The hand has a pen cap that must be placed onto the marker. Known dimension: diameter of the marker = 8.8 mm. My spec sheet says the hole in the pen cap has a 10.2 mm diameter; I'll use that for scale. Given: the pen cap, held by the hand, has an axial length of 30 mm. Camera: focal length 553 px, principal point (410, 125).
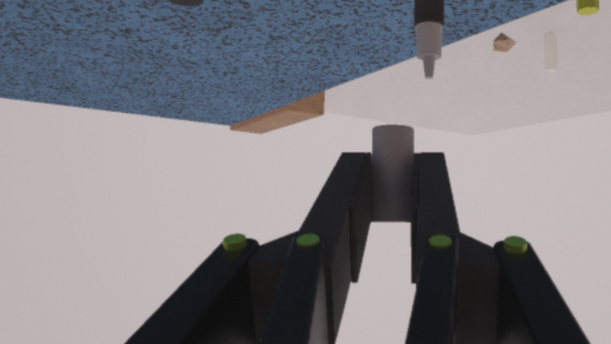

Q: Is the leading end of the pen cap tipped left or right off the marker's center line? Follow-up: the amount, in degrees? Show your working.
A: Leading end at (393, 128)
20 mm back along its center line: (392, 191)
If it were straight, that would be at (392, 191)
The difference has a component of 0.3 px right
At about 3.2 px/mm, that's 0.3 / 3.2 = 0.1 mm
Its tail end leans asin(0.1 / 20) = 0° that way
Answer: 0 deg
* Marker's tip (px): (428, 77)
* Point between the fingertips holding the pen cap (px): (393, 182)
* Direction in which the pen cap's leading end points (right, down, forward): [0.00, -0.98, 0.18]
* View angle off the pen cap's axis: 80 deg
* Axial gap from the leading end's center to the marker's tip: 16.5 mm
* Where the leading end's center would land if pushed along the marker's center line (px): (393, 77)
